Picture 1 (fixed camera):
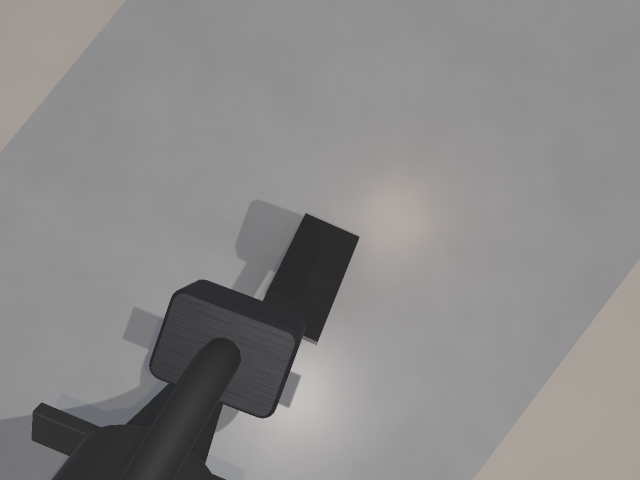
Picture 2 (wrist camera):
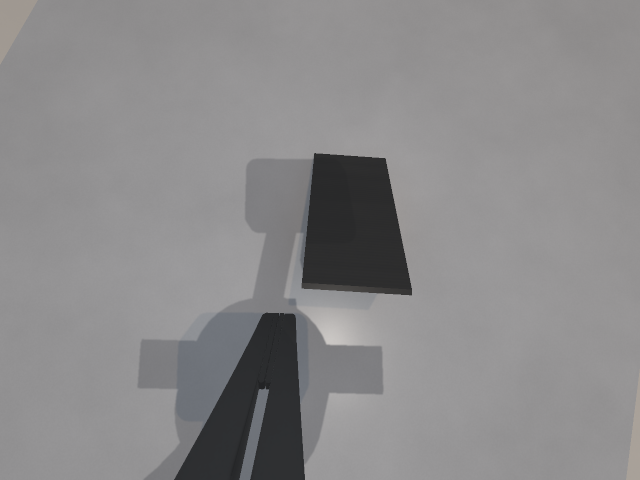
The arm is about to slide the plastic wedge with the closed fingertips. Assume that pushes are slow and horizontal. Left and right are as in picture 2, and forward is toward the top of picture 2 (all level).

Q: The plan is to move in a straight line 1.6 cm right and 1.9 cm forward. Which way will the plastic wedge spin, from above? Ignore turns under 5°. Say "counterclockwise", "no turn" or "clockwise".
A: no turn
